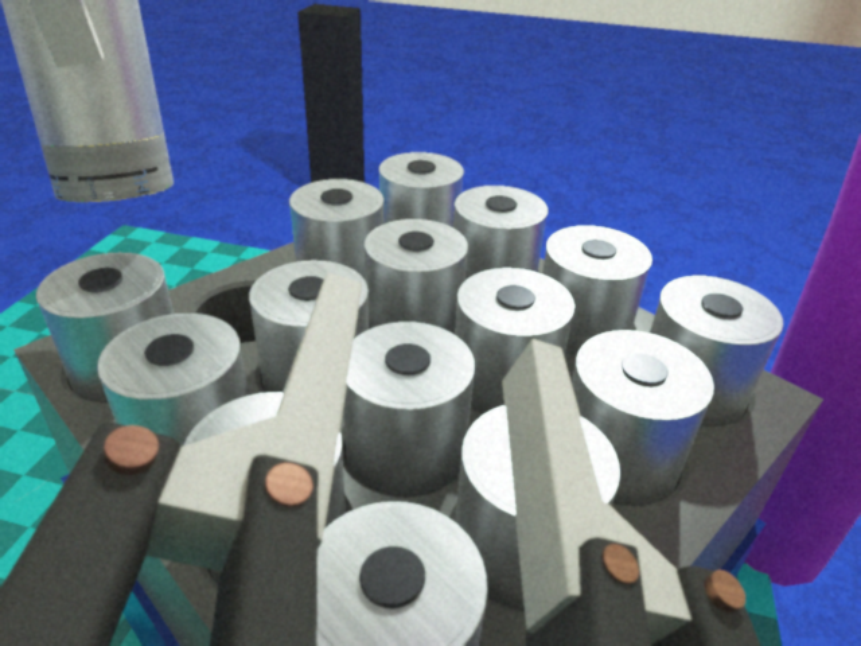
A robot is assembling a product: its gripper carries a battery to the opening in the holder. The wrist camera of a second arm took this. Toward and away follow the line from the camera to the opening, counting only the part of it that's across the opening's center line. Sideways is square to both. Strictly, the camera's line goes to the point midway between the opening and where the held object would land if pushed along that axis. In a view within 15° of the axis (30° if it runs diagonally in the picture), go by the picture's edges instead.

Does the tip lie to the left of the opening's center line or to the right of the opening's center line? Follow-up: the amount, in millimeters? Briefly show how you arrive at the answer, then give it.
Tip at (116,190), opening at (245,309)
Gap along the axis ≈ 43.9 mm
Pushed straight in, it lands at (148,308)
Its miss has a component of 93.7 px to the left
Scale that way ≈ 3.07 px/mm
Offset = 93.7 / 3.07 = 30.5 mm
Answer: left, 30.5 mm
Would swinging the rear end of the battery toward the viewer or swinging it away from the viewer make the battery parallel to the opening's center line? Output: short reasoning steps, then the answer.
If it were straight, the battery would be seen about 66° from end-on
It's seen about 80° from end-on
Its rear end leans 80 - 66 = 14° away from the viewer, so its tip points toward the viewer
Answer: toward
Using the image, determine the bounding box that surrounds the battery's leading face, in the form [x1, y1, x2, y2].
[55, 179, 173, 203]
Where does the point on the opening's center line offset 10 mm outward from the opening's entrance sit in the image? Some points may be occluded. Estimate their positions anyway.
(241,285)
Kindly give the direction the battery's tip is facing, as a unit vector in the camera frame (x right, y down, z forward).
[0.04, 0.91, 0.41]
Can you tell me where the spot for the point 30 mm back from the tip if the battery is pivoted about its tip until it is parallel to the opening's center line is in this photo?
(88,89)
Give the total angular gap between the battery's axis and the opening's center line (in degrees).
13°
